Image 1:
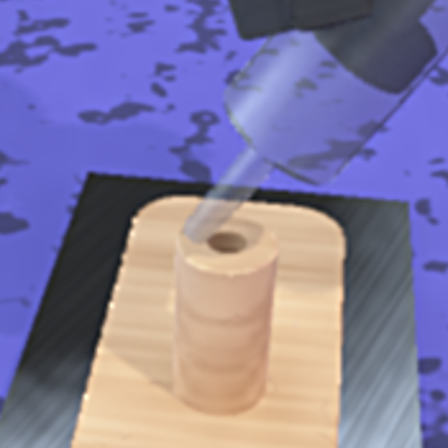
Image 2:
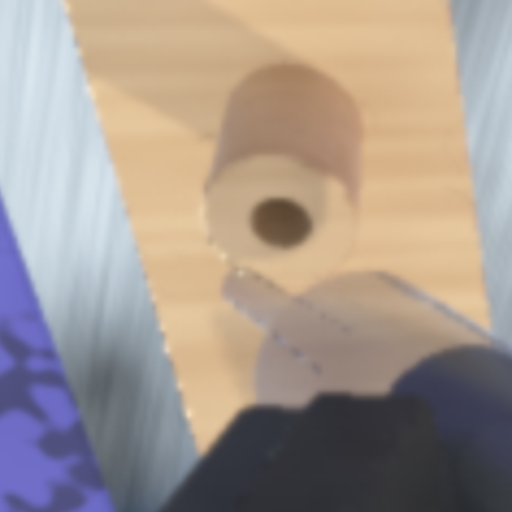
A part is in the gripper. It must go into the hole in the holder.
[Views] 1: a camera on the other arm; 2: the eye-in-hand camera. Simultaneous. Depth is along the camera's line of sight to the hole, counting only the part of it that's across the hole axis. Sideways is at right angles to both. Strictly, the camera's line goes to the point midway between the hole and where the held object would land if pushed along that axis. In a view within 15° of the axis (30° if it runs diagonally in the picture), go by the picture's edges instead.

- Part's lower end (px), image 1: [194, 234]
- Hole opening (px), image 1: [227, 242]
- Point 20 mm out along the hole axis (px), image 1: [235, 114]
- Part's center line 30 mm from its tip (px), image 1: [332, 73]
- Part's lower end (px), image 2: [240, 286]
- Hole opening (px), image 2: [281, 223]
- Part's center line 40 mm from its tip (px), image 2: [491, 458]
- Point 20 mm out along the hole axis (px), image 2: [265, 324]
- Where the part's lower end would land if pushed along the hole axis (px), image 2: [244, 267]
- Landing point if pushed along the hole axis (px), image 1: [193, 258]
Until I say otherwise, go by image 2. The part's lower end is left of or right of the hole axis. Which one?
Left
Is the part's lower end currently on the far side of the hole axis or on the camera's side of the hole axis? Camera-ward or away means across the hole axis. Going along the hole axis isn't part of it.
Far side
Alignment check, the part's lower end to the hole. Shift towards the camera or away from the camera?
Towards
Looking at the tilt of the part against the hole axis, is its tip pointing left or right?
Left
